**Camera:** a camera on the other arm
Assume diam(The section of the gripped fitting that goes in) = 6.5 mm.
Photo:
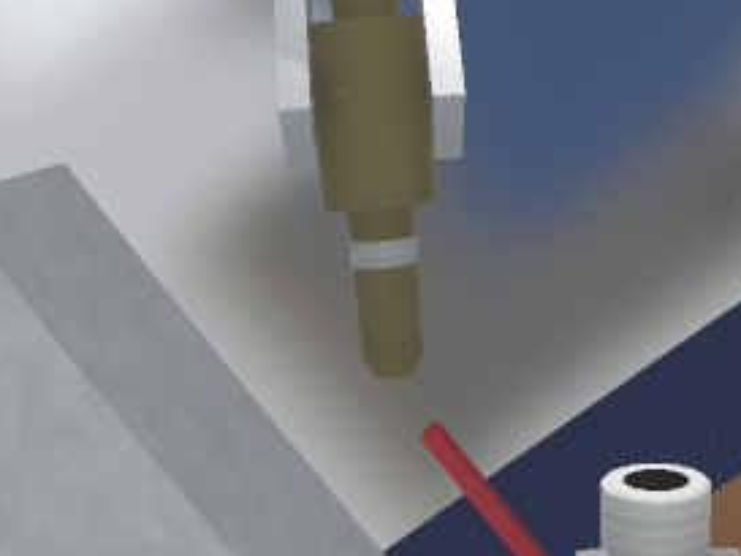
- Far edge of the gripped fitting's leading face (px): (396, 367)
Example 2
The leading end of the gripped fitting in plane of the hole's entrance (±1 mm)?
No
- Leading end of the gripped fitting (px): (394, 372)
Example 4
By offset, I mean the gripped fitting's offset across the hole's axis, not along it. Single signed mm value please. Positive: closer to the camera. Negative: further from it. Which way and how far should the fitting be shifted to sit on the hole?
4
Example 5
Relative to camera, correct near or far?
Near
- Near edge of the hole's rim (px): (659, 491)
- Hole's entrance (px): (656, 479)
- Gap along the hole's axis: 11 mm
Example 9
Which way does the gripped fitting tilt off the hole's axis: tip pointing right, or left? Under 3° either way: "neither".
neither
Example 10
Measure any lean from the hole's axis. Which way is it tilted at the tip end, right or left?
right
